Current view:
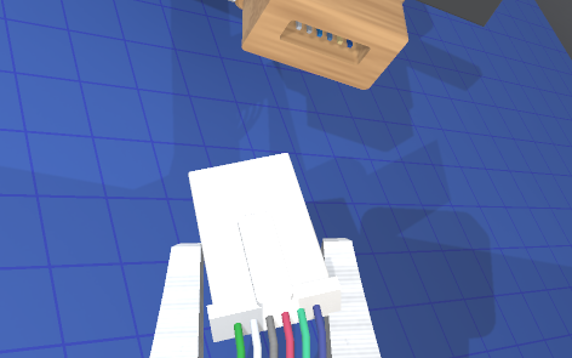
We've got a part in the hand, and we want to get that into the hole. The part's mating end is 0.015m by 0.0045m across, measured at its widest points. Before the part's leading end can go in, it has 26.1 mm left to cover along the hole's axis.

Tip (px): (239, 171)
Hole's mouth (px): (325, 43)
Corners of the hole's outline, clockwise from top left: (291, 19), (371, 47), (357, 66), (278, 39)
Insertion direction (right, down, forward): [-0.04, -0.75, 0.66]
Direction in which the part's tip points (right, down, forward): [-0.24, -0.62, 0.74]
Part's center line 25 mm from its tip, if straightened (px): (236, 330)
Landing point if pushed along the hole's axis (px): (242, 48)
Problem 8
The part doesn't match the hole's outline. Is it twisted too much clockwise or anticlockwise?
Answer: anticlockwise
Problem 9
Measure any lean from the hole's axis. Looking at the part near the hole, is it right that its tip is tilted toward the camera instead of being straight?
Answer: No
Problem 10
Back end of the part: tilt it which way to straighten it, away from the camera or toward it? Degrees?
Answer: Away from the camera, 8°
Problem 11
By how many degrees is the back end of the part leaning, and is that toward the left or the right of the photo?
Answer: 12°, toward the right.
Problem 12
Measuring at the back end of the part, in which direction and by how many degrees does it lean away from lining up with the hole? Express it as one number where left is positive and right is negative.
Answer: -12°
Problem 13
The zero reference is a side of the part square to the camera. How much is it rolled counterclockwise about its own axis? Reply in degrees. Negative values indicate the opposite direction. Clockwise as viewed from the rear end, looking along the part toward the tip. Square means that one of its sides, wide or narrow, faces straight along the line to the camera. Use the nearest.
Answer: -5
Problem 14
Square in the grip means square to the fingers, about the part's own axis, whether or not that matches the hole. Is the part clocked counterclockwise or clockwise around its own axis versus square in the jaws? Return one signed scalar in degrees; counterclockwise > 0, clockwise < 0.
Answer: 3
